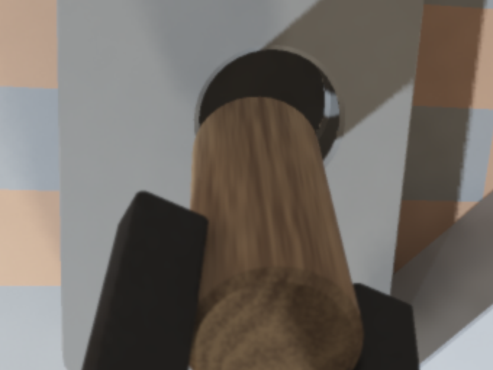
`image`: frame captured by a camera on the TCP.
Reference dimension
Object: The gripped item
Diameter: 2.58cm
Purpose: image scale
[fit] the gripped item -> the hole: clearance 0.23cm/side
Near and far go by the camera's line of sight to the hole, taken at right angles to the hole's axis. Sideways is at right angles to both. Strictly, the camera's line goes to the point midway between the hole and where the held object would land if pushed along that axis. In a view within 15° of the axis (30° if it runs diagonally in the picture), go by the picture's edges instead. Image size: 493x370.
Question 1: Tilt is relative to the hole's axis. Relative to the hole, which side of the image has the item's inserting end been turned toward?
Right
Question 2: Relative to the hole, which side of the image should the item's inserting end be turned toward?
Left
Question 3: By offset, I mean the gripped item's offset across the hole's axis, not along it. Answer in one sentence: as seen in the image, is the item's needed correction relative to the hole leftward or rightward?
Its needed correction is rightward.
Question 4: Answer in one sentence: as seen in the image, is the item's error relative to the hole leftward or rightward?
Its error is leftward.
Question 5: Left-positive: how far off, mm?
5.7 mm
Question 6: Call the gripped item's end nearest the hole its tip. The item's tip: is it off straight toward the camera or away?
Toward, by 6°.
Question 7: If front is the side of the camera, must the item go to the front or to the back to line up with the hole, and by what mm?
To the front, 1.8 mm.
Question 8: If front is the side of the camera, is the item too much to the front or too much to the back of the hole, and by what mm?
Too much to the back, 1.8 mm.
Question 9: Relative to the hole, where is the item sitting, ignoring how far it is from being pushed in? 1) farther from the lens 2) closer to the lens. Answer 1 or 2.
1
